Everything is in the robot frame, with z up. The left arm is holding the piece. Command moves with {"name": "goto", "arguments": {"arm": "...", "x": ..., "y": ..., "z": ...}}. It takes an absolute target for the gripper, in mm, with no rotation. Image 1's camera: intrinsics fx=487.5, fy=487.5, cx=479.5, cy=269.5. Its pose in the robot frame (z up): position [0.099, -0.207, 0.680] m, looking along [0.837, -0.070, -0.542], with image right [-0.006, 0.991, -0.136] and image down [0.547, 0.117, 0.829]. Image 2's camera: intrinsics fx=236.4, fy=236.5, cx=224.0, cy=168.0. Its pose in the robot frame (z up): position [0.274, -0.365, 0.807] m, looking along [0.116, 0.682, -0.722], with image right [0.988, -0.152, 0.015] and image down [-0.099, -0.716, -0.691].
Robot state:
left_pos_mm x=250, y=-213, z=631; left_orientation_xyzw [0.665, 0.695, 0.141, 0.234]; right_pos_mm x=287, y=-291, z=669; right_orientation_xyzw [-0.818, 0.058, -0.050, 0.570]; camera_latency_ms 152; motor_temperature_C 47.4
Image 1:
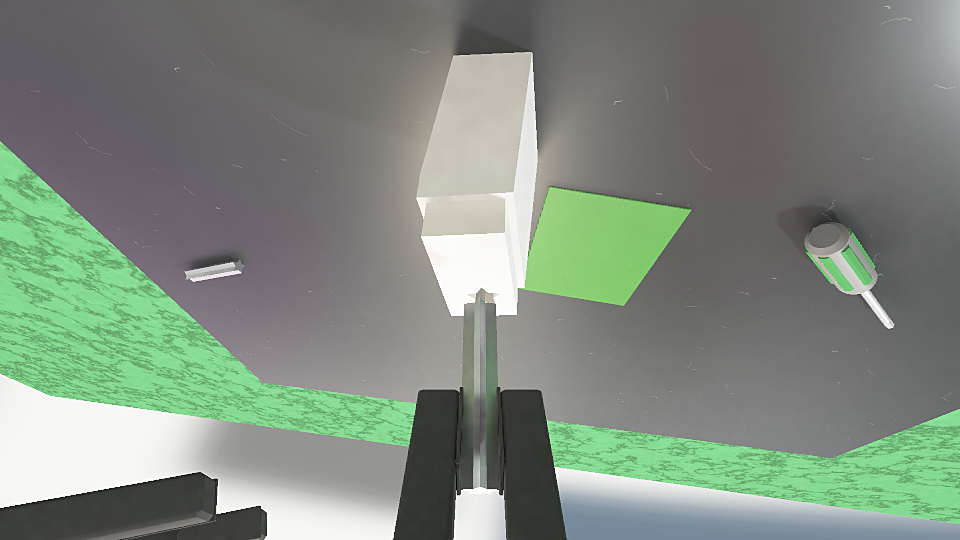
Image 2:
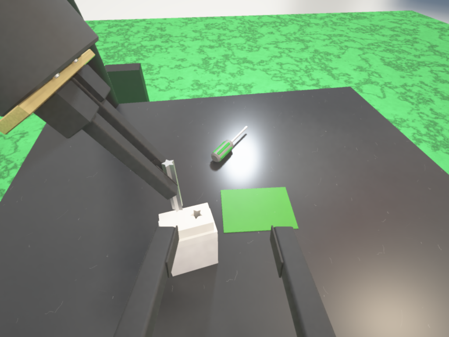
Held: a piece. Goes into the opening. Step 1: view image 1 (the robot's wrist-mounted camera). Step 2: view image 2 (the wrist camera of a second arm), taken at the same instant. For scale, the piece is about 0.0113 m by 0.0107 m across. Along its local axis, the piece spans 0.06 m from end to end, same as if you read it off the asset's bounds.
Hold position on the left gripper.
{"name": "goto", "arguments": {"arm": "left", "x": 250, "y": -213, "z": 631}}
